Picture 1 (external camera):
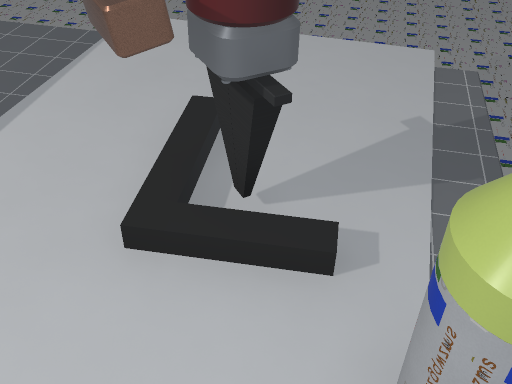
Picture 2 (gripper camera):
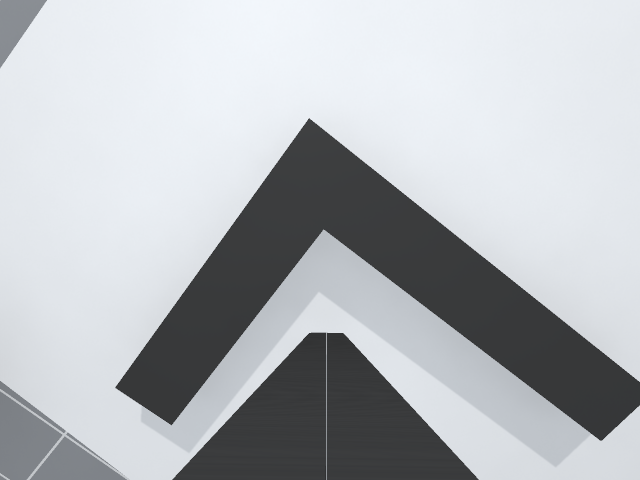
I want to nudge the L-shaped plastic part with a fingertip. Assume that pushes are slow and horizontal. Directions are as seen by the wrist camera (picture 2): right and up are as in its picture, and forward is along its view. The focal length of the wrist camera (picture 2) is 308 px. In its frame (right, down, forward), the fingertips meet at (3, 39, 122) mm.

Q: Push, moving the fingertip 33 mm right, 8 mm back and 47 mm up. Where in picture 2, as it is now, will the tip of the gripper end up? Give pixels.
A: (415, 218)

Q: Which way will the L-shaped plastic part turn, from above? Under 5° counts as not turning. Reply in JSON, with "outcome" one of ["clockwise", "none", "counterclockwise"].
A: {"outcome": "none"}
